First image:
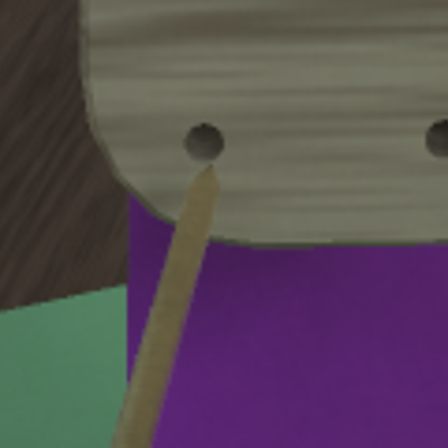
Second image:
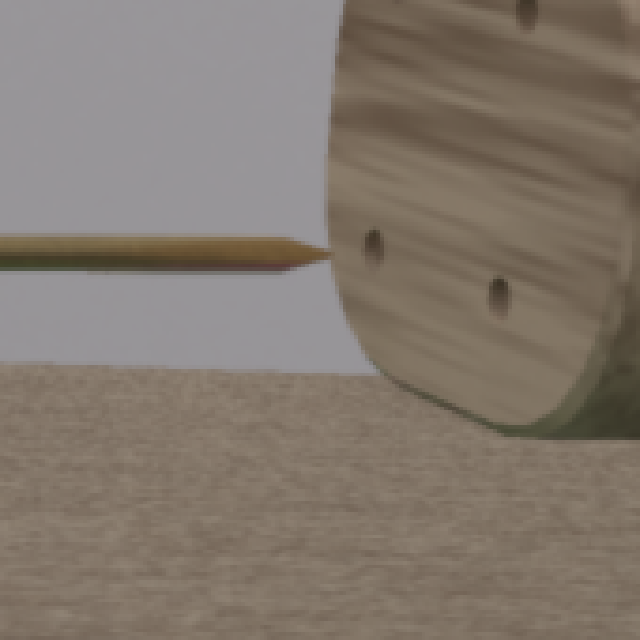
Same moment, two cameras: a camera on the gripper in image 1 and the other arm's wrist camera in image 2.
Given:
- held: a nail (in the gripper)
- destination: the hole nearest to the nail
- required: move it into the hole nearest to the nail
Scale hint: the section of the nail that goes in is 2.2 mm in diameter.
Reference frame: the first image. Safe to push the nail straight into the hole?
Not yet. Swing the nail's tail end 2° closer to the camera, pivoting on its tip. Move the nail 0.8 mm left. Then guide it straight in.
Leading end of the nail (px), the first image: (210, 166)
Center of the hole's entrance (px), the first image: (204, 143)
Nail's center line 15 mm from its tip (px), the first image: (176, 288)
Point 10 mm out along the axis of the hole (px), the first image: (188, 212)
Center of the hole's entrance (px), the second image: (373, 250)
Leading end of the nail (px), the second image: (332, 254)
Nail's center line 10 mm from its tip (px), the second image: (177, 253)
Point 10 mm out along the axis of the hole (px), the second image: (224, 246)
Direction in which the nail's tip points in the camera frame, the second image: [0.93, 0.05, 0.35]
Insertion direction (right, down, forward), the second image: [0.92, 0.08, 0.39]
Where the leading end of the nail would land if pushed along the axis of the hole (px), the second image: (378, 256)
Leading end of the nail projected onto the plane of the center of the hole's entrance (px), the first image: (215, 146)
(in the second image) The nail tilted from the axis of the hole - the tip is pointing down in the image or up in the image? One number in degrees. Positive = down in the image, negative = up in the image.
-1
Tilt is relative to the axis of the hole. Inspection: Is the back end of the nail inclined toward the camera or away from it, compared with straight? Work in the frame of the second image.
The back end is inclined 3° away from the camera.
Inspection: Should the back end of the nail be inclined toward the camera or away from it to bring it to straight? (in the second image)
The back end should be inclined 3° toward the camera.
